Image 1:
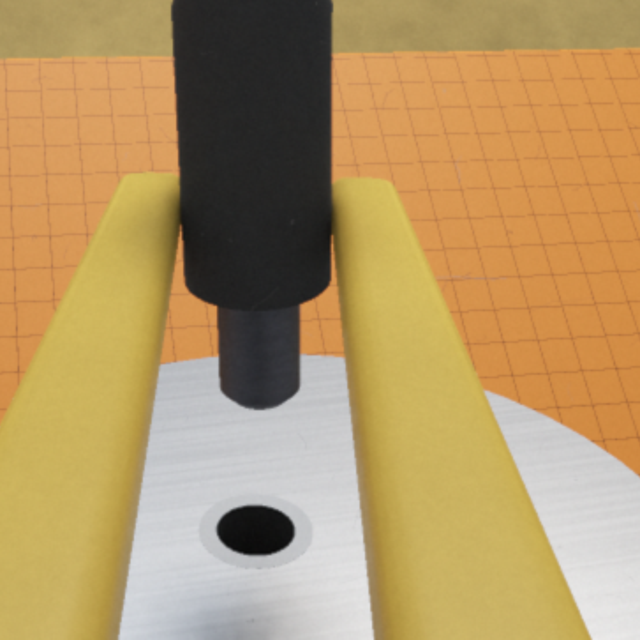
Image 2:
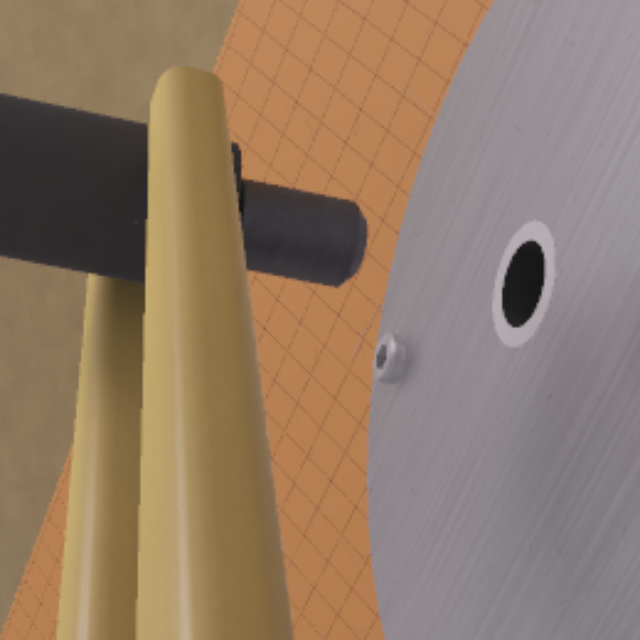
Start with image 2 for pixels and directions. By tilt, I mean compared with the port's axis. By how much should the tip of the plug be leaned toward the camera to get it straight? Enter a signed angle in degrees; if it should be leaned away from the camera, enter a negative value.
-2.6°
